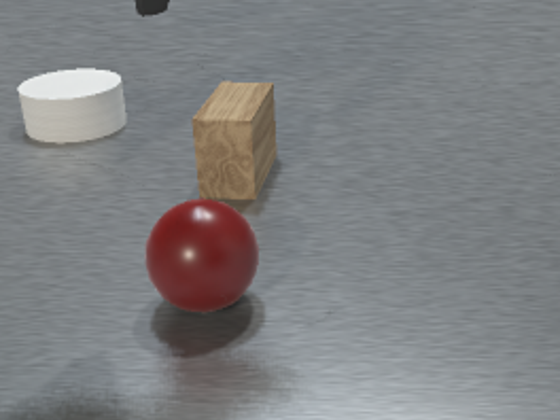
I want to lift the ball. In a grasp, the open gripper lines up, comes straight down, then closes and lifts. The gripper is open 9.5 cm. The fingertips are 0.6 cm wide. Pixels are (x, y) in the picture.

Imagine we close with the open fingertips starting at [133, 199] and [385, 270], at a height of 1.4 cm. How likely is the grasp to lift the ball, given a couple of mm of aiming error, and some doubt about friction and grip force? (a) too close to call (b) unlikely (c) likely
b
